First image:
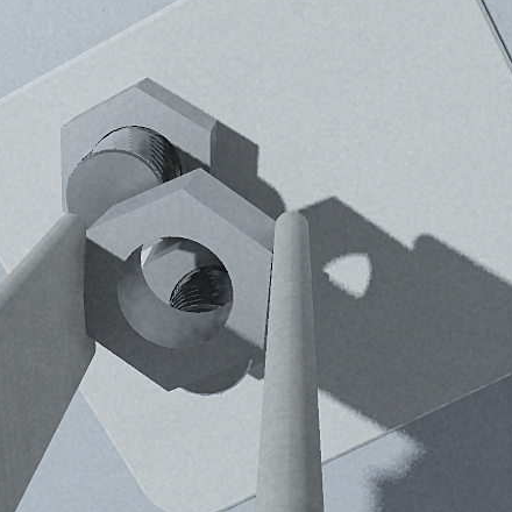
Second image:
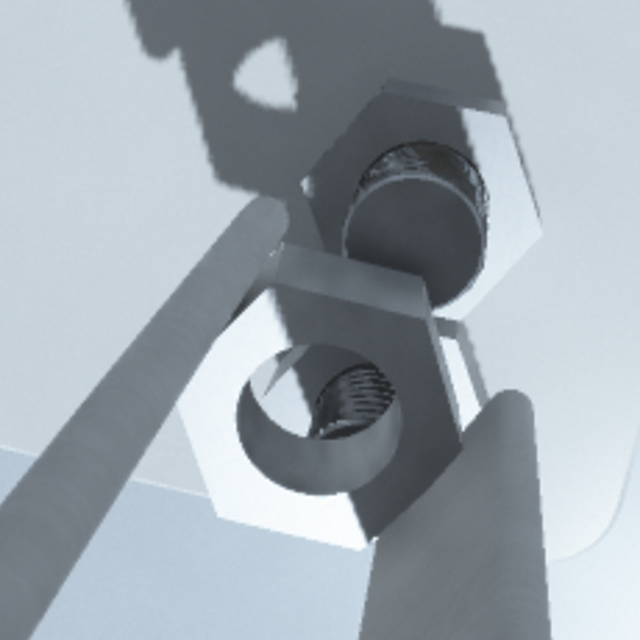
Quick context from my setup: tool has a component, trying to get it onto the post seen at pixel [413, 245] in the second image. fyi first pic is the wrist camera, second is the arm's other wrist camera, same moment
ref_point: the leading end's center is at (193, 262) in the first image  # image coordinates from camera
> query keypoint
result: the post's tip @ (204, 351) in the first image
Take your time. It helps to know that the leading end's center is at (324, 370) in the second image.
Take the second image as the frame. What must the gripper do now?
Tilt the component's rear end 5 degrees left, pivoting on its leading end. Shift the component 5.1 mm right and 15.1 mm closer to the camera. Then guide it straight on.
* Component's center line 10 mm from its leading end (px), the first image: (180, 284)
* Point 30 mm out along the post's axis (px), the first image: (183, 444)
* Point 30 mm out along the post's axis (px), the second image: (394, 328)
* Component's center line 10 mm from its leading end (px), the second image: (320, 407)
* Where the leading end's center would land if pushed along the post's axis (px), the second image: (328, 360)
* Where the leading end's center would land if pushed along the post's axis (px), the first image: (195, 255)
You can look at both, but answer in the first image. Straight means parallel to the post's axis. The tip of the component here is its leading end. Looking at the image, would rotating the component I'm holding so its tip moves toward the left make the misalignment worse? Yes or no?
No
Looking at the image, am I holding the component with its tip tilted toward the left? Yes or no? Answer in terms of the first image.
No
